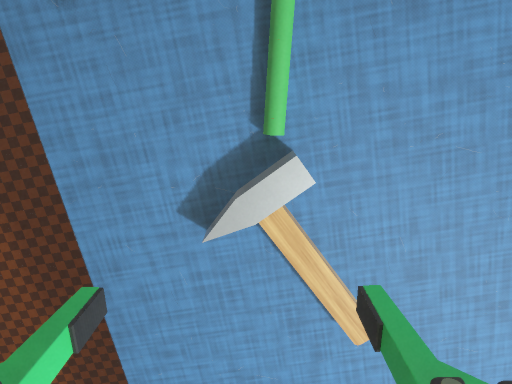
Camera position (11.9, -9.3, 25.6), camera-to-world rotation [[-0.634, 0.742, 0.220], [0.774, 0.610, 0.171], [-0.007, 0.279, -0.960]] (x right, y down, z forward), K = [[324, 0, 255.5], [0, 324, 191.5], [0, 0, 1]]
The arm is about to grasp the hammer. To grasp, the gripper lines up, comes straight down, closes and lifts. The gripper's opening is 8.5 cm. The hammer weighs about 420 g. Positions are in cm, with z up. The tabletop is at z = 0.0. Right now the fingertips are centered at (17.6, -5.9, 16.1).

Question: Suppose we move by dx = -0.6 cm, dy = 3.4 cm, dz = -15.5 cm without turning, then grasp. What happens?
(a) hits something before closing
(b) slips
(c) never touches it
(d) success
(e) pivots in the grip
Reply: a

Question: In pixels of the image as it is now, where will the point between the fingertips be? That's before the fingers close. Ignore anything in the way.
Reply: (283, 203)

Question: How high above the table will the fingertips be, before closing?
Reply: 0.6 cm

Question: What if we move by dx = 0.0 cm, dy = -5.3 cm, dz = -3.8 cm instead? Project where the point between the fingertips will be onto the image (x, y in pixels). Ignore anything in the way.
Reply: (139, 176)

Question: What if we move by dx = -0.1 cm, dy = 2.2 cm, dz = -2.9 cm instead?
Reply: (278, 286)
